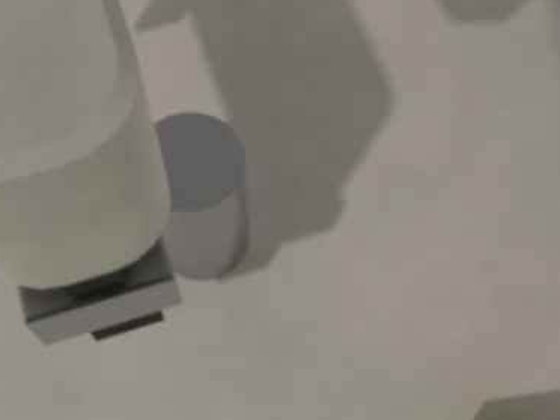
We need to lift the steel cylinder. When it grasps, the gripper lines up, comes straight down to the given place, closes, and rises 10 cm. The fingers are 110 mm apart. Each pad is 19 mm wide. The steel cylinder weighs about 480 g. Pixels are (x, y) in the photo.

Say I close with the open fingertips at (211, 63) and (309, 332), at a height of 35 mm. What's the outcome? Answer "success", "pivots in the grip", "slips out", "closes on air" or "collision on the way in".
slips out
